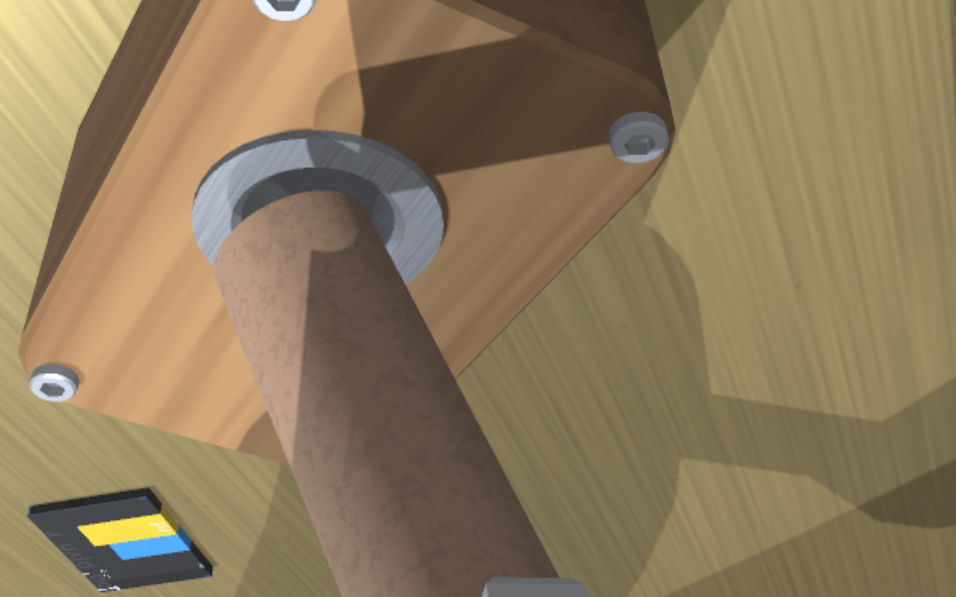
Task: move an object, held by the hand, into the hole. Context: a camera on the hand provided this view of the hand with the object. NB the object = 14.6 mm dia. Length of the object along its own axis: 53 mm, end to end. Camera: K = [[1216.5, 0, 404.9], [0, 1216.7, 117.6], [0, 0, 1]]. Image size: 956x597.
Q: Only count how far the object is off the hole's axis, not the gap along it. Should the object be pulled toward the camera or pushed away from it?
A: pushed
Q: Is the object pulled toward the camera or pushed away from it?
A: pulled
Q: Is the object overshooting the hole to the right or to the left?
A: left
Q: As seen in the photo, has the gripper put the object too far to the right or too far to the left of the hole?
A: It has put it too far to the left.
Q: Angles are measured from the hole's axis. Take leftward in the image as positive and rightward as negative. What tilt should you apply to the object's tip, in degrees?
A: -23.4°
